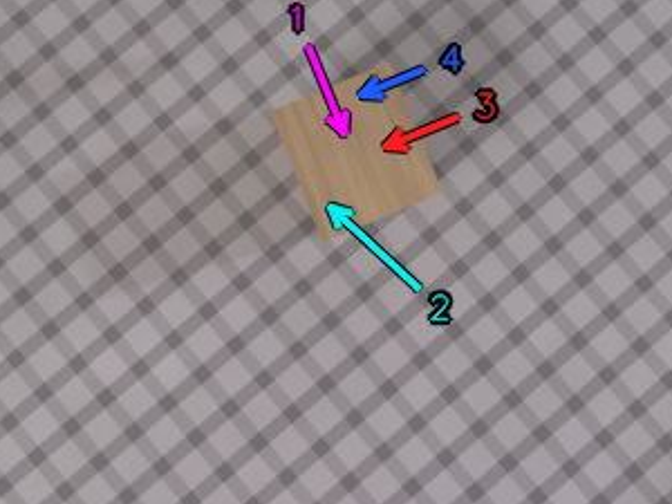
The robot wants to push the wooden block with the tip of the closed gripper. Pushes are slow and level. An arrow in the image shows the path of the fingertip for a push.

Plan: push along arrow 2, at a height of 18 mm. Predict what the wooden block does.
It slides, and turns clockwise by about 25° (seen from above).
